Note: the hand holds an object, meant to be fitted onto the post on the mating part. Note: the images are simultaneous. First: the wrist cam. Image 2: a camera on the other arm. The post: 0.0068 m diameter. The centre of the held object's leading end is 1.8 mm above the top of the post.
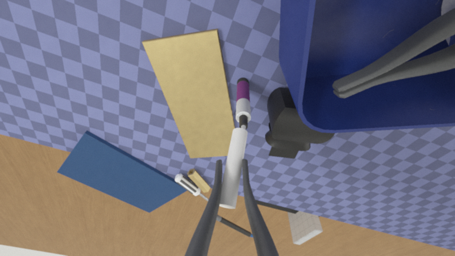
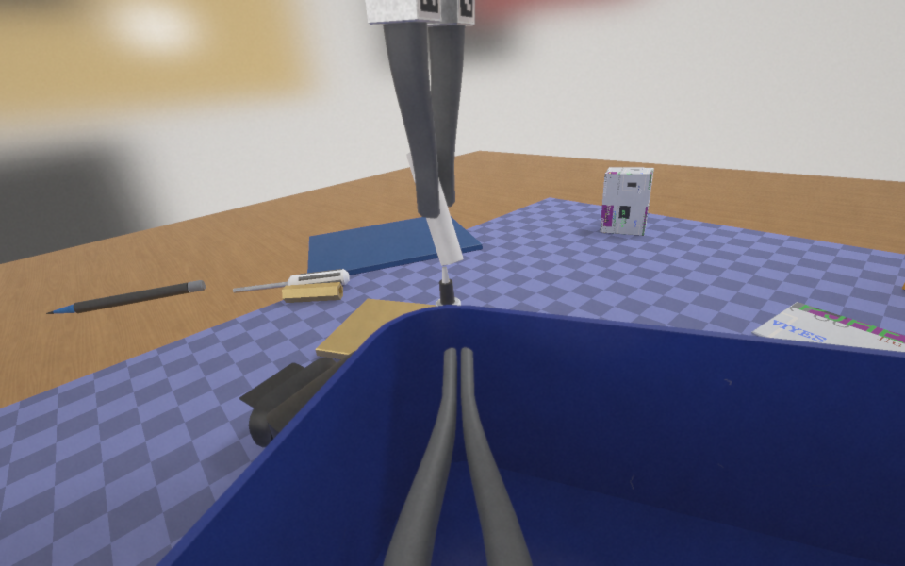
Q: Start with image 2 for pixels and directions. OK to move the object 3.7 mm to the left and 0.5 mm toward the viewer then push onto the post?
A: No. Tilt the object's tail end 12 degrees to the right and 17 degrees toward the viewer, pivoting on its leading end. Then make that move, and push it straight on.
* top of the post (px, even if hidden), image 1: [243, 133]
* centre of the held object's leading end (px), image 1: [240, 131]
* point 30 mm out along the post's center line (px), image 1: [243, 167]
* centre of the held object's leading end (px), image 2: [452, 262]
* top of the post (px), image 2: [444, 267]
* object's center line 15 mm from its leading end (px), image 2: [442, 229]
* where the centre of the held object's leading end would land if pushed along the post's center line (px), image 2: [452, 266]
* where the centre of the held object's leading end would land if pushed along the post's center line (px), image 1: [240, 129]
